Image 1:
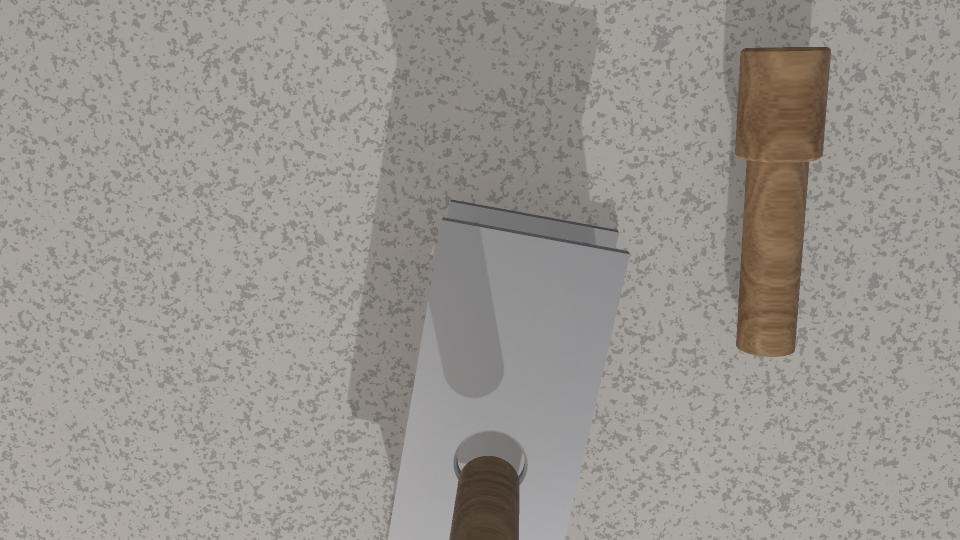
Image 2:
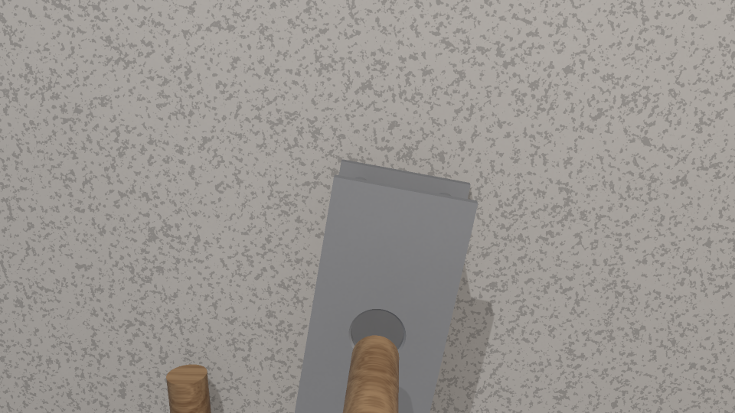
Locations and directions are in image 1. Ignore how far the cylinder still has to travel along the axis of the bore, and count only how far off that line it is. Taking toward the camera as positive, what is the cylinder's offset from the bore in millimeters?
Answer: 0.9 mm
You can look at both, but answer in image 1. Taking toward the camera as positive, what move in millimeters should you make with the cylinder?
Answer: -0.9 mm
